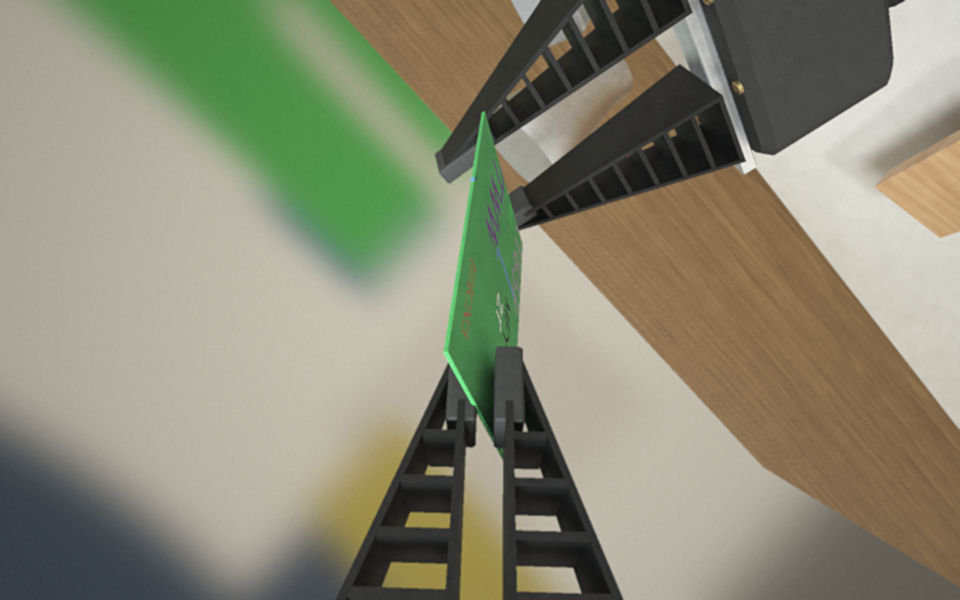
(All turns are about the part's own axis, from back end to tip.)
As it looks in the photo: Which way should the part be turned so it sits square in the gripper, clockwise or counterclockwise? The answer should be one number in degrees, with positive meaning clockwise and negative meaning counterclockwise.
15.6
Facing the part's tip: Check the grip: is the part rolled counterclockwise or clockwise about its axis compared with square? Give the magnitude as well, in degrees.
15.6 degrees clockwise
